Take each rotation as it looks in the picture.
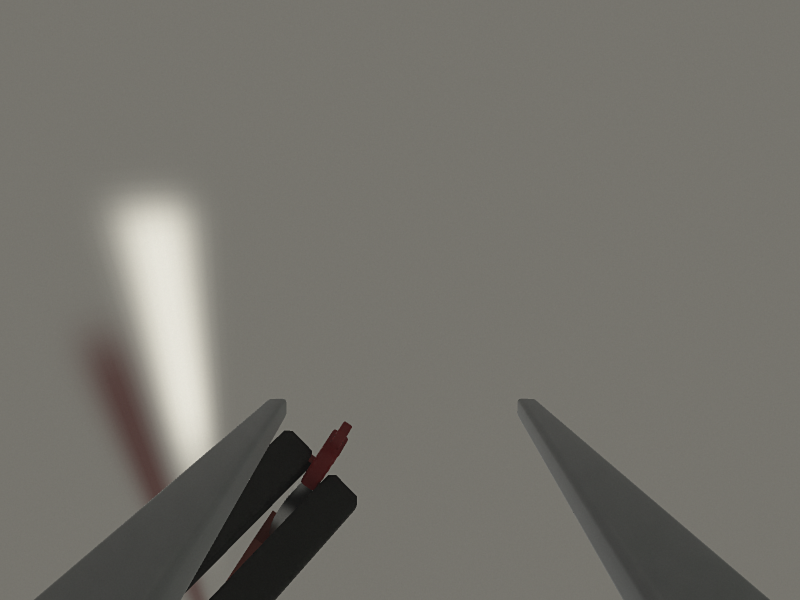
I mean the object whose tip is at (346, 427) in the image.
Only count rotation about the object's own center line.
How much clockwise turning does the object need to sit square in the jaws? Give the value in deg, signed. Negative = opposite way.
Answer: 14
